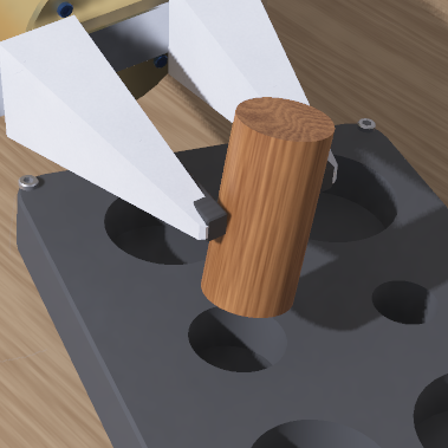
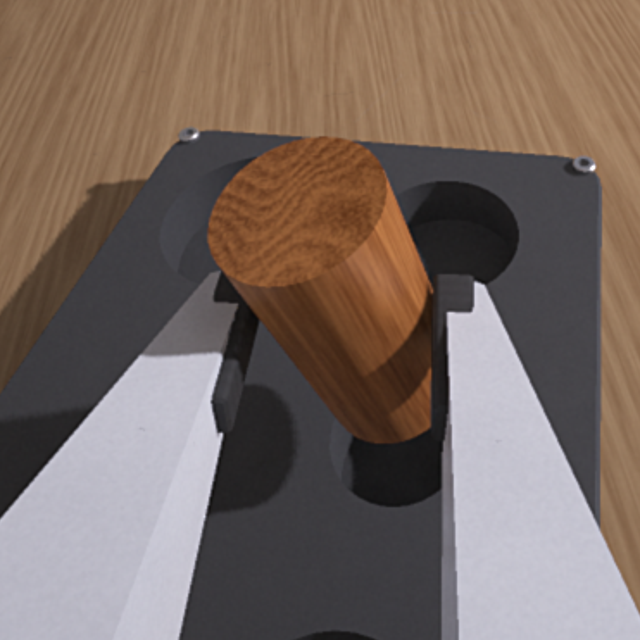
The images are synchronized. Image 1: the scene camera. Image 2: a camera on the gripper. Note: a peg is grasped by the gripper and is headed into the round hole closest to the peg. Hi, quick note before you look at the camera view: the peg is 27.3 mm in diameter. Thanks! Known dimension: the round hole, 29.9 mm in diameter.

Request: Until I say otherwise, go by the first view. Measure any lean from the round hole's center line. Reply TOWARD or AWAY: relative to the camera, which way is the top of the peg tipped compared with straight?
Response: AWAY
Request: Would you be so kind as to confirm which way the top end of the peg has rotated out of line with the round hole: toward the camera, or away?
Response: Away
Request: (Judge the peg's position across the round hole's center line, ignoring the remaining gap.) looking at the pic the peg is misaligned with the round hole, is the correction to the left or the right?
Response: to the left
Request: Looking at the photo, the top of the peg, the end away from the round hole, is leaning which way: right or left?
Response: right
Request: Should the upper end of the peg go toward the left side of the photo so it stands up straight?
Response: Yes
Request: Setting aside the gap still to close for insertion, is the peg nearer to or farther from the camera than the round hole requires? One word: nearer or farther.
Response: nearer
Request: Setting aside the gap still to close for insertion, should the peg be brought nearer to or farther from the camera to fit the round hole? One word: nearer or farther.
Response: farther
